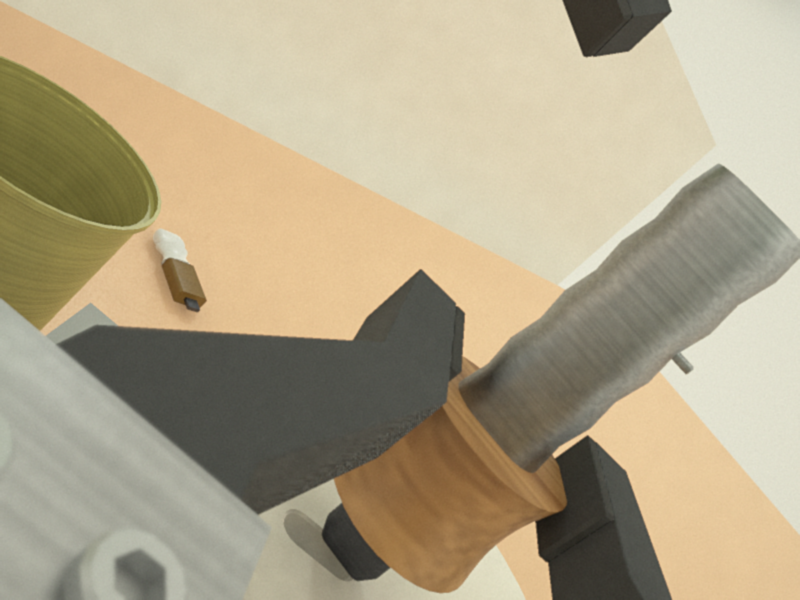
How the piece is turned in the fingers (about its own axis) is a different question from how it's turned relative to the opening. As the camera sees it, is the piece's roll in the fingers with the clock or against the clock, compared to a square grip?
with the clock
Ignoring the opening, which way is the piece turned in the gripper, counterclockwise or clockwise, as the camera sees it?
It's turned clockwise in the gripper.
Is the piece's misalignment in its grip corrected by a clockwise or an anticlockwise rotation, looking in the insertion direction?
Anticlockwise
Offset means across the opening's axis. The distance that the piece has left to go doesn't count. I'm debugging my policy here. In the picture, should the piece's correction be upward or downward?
Upward
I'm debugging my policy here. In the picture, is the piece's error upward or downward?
Downward
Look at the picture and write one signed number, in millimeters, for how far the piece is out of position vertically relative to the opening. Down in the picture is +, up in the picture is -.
+2.8 mm
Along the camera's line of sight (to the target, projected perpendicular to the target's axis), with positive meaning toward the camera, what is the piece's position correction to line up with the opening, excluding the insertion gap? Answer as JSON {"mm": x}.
{"mm": 2.1}
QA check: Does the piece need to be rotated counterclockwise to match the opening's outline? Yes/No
Yes
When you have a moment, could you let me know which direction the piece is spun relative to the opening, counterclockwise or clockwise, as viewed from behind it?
Clockwise
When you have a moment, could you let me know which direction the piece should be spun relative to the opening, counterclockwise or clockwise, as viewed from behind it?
Counterclockwise
